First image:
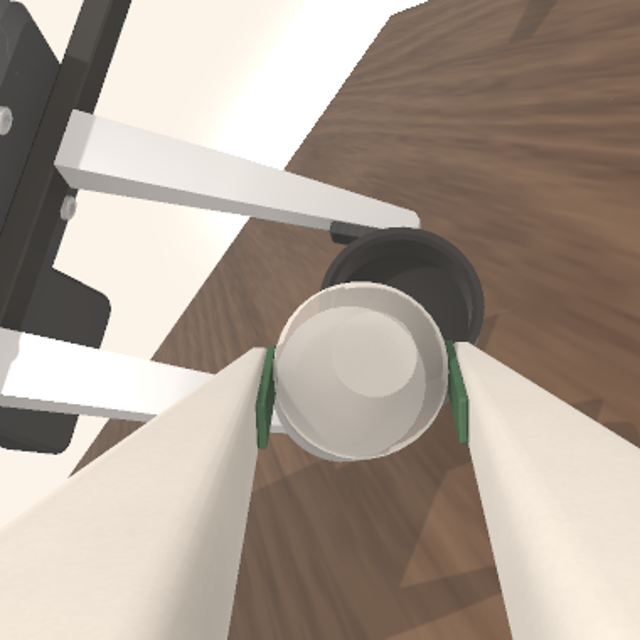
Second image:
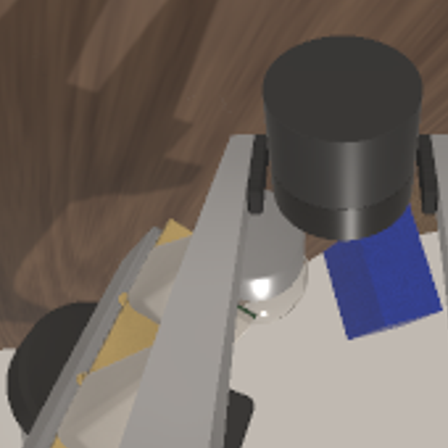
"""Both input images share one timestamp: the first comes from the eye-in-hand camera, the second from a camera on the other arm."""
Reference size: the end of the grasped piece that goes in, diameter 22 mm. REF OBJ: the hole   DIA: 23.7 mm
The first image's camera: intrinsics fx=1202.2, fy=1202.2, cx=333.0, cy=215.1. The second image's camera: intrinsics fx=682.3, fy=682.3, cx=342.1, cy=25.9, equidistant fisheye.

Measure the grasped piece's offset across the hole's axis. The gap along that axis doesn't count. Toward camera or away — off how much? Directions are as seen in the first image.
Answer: 17.0 mm toward the camera.
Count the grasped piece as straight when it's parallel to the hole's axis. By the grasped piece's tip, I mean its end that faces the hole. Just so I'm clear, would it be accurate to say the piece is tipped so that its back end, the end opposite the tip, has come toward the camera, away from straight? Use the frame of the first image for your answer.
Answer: Yes
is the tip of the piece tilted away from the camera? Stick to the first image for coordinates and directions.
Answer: yes
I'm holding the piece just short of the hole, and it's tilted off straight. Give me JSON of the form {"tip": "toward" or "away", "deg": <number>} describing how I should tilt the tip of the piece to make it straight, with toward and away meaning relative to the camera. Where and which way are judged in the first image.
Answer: {"tip": "toward", "deg": 6}
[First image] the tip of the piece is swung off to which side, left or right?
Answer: left
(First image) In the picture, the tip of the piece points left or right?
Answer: left
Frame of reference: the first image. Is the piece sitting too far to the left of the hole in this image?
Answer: Yes
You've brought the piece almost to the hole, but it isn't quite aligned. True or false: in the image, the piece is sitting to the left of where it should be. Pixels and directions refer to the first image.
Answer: True
